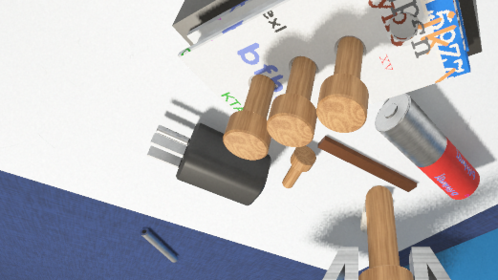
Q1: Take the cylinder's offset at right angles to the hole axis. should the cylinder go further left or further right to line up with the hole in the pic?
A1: further right
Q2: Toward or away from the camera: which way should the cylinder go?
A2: Toward the camera
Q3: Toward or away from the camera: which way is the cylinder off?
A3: Away from the camera
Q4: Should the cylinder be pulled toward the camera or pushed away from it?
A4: pulled
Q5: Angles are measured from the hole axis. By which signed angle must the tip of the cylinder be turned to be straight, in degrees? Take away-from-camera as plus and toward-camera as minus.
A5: -5.1°
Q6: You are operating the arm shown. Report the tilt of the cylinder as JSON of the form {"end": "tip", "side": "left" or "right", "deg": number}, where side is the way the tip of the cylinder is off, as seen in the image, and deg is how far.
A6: {"end": "tip", "side": "left", "deg": 6.5}
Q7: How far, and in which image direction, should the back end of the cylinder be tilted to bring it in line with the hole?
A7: 6.5° to the left
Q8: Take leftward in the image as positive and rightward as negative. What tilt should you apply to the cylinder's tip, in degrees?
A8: -6.5°
